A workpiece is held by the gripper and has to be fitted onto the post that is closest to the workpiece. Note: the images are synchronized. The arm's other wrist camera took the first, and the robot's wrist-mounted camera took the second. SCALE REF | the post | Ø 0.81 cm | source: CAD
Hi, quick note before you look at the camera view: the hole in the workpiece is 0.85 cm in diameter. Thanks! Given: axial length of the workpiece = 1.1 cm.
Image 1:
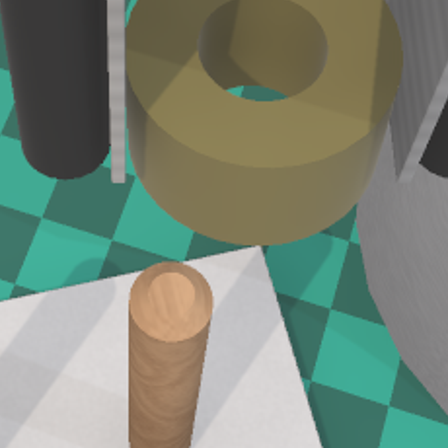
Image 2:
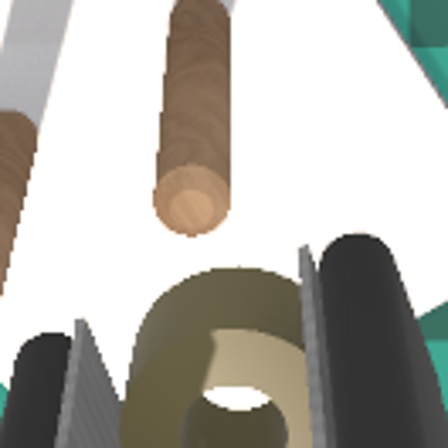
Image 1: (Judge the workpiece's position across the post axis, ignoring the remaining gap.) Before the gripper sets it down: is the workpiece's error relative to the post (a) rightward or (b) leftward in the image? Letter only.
a
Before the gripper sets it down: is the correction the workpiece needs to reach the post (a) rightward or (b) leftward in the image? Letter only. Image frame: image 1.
b
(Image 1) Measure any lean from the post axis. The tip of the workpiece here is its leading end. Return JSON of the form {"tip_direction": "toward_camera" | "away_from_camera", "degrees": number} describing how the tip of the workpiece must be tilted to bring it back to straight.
{"tip_direction": "away_from_camera", "degrees": 3}
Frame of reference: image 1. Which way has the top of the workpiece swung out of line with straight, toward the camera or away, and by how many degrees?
Away from the camera, 3°
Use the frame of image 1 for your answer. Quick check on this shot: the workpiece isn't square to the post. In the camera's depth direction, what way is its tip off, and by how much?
Toward the camera, 3°
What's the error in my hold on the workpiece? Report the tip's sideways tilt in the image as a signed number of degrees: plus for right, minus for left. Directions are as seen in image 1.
2°
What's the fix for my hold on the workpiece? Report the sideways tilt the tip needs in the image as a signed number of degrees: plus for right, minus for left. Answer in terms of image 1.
-2°
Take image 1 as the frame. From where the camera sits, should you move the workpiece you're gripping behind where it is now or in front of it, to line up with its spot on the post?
In front
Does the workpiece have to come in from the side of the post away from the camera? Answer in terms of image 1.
Yes
